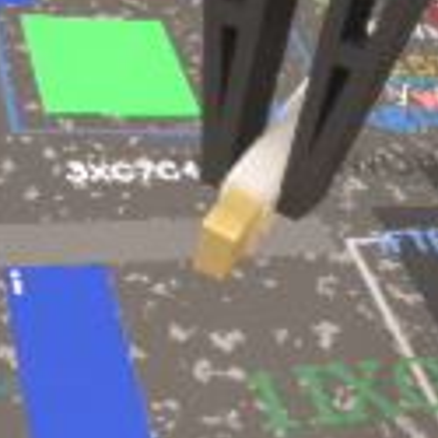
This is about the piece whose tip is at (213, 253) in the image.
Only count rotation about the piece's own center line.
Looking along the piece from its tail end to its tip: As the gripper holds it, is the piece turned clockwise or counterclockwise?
counterclockwise
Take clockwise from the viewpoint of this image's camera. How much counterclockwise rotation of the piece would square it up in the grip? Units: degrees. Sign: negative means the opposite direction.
7.8
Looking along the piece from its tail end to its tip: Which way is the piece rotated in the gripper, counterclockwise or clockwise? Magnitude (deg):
counterclockwise, 7.8°
